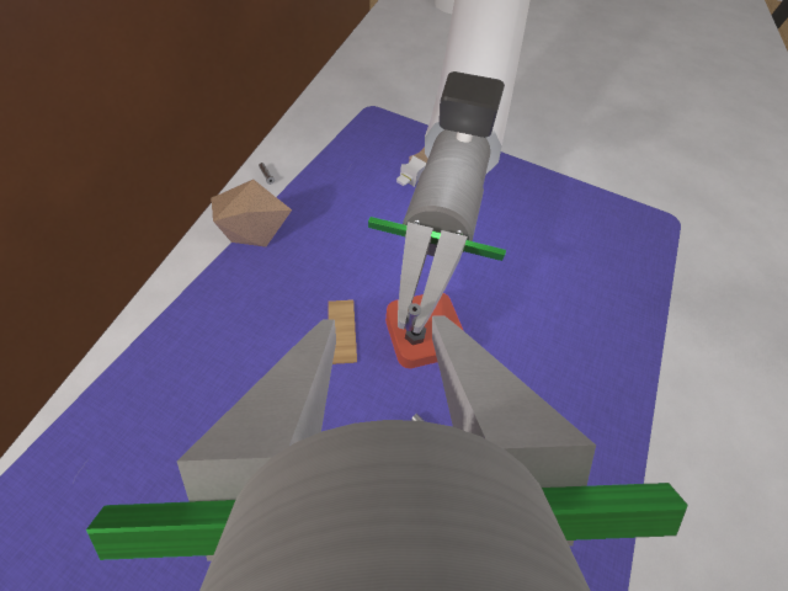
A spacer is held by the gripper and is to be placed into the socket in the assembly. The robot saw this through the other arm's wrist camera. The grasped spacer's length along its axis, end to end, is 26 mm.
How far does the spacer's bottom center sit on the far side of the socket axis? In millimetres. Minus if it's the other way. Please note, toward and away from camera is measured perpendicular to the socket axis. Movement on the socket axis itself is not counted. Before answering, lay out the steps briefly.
Bottom at [409, 327], socket at [416, 331]
Gap along the axis ≈ 13.8 mm
Pushed straight in, it lands at [407, 335]
Its miss has a component of 6.6 px toward the camera
Scale that way ≈ 1.19 px/mm
Offset = 6.6 / 1.19 = 5.5 mm
So: -5.5

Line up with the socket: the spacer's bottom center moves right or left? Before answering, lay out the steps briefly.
Bottom at [409, 327], socket at [416, 331]
Gap along the axis ≈ 13.8 mm
Pushed straight in, it lands at [407, 335]
Its miss has a component of 7.6 px left
Scale that way ≈ 1.34 px/mm
Offset = 7.6 / 1.34 = 5.7 mm
So: right

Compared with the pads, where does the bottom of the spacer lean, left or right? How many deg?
3° left

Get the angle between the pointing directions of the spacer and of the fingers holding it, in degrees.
90

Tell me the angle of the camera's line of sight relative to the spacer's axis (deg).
28

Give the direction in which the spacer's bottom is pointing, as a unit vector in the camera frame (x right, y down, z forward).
[-0.09, 0.50, 0.86]

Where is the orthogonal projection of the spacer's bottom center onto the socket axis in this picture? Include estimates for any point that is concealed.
[418, 322]

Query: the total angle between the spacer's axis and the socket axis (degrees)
2
